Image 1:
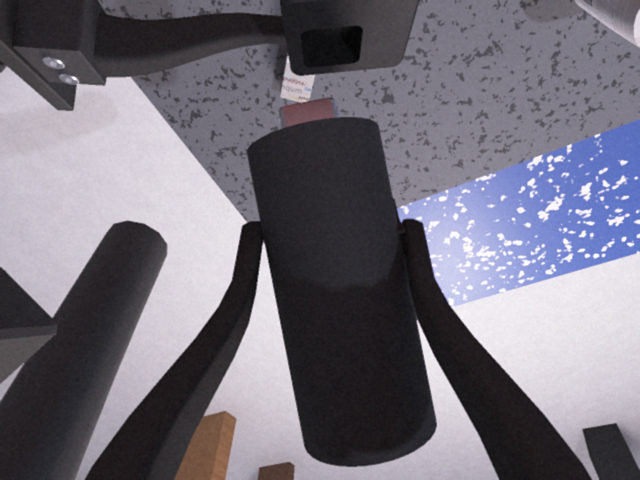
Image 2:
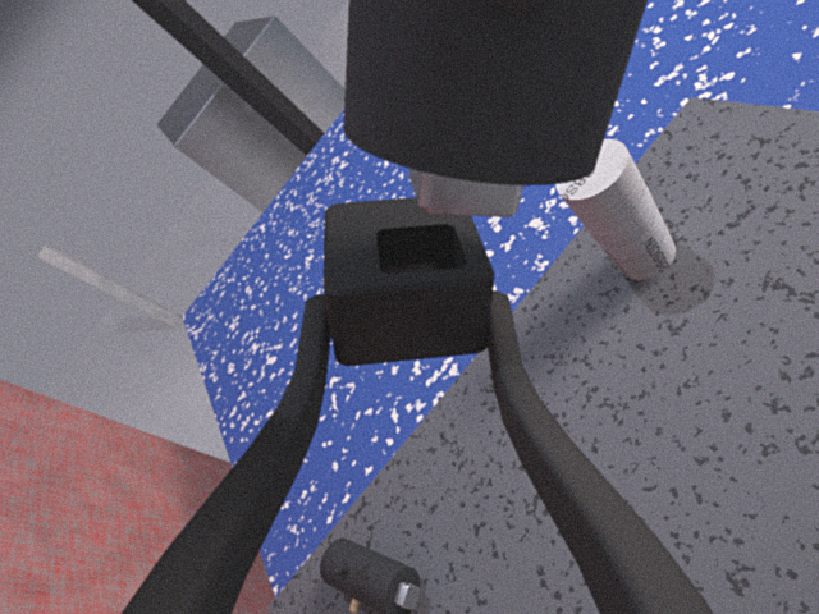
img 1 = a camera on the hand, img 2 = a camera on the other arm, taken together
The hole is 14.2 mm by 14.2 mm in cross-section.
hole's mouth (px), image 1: [331, 48]
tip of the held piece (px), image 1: [306, 111]
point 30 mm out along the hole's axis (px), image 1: [344, 167]
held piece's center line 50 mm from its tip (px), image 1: [345, 309]
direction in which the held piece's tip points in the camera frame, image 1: [-0.19, -0.98, 0.00]
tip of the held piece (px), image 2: [460, 196]
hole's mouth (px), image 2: [419, 247]
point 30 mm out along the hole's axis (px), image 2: [416, 55]
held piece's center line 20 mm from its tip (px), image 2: [487, 42]
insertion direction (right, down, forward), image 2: [0.02, 0.76, 0.65]
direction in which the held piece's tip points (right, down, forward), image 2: [-0.12, 0.82, 0.55]
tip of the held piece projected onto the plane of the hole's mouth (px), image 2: [457, 270]
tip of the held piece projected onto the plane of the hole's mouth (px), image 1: [302, 63]
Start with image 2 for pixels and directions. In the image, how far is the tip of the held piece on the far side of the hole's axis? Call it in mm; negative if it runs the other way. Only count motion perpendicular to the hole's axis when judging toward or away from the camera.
-6.6
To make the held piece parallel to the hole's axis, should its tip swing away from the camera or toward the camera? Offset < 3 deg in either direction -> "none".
away
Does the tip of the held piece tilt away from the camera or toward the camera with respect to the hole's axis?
toward
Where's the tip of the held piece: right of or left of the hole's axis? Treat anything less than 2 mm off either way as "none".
right
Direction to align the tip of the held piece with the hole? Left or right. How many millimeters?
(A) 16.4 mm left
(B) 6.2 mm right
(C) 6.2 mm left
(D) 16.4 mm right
C
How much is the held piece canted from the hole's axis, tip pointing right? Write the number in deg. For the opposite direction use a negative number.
-8
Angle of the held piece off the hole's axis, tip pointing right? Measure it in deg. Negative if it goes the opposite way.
-8
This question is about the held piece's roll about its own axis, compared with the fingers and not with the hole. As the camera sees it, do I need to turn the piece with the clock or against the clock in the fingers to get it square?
against
